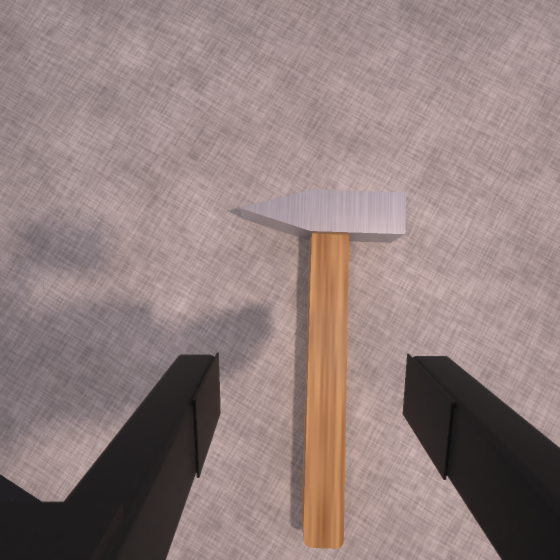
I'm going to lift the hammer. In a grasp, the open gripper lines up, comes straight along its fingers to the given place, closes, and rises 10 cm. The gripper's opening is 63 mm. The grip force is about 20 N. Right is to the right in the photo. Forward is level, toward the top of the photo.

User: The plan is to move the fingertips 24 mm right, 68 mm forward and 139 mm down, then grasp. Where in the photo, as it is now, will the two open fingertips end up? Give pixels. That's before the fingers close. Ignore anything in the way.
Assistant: (286, 254) and (366, 254)

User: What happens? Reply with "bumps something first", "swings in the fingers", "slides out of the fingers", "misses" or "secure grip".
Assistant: secure grip
